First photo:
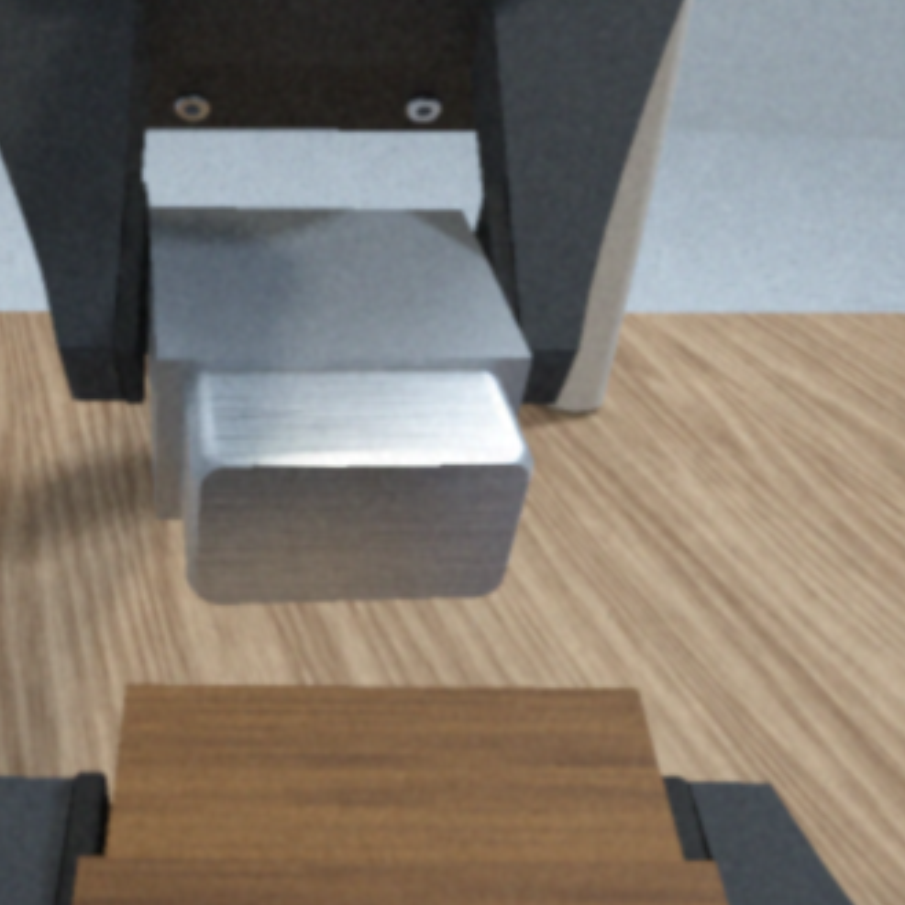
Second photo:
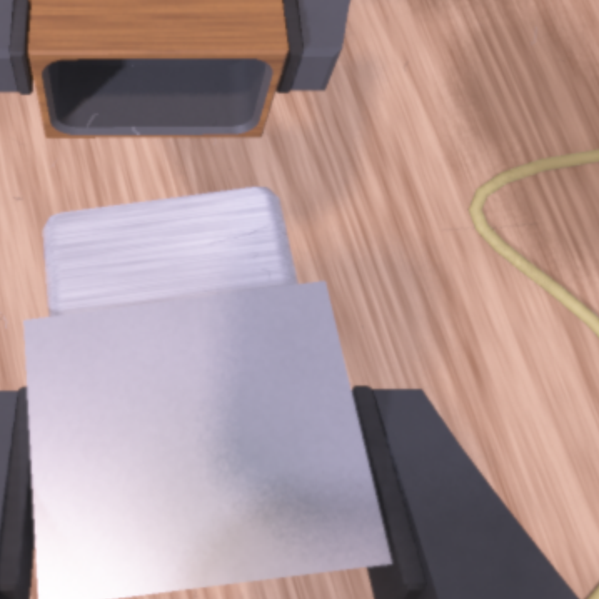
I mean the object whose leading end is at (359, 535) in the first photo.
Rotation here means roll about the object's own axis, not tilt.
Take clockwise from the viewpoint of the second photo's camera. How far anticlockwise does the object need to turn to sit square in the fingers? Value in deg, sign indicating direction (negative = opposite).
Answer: -4
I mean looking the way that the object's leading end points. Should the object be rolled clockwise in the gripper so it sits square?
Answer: Yes
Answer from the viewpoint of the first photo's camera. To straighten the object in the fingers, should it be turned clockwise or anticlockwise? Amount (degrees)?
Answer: Anticlockwise, 4°
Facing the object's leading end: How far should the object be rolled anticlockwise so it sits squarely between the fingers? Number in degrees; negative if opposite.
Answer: 4
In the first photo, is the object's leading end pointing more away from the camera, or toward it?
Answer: Toward
